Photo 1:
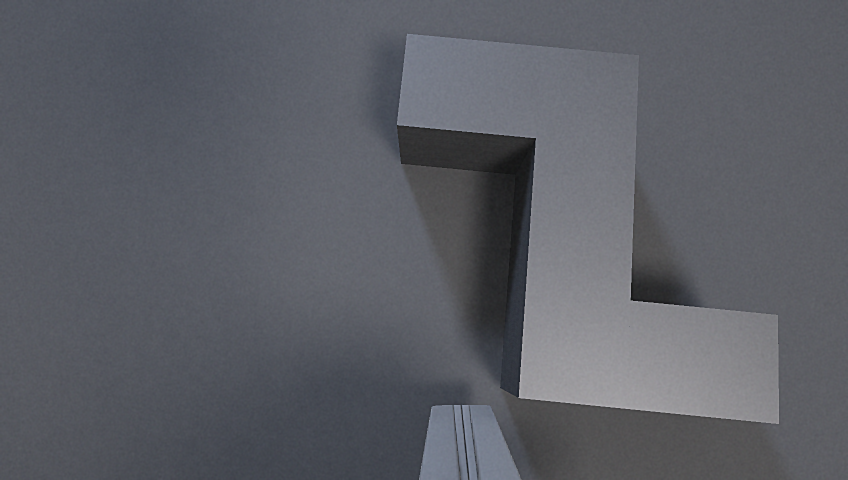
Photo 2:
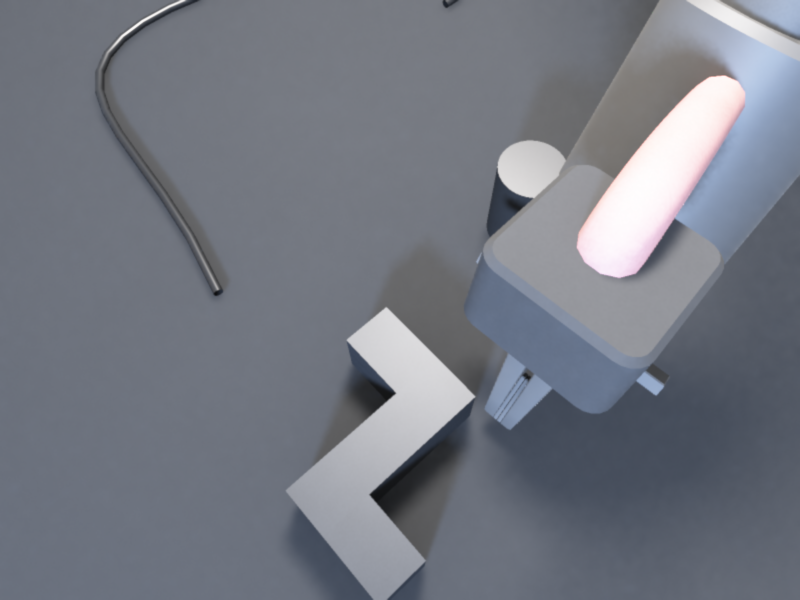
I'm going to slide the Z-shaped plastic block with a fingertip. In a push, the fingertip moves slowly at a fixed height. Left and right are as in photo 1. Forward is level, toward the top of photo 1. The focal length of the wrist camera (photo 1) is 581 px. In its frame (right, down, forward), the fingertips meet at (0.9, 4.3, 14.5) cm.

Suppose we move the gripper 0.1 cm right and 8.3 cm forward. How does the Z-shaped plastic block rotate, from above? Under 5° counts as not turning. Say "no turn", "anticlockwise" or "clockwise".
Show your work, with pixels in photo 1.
The push goes from (461, 410) to (462, 99).
In photo 1, it goes mostly up.
The center of mass is at (566, 230). Projected to the push's height, it's at (562, 232).
The push's line passes left of the center of mass.
Pushing up, left of the center of mass, turns it clockwise.
Answer: clockwise
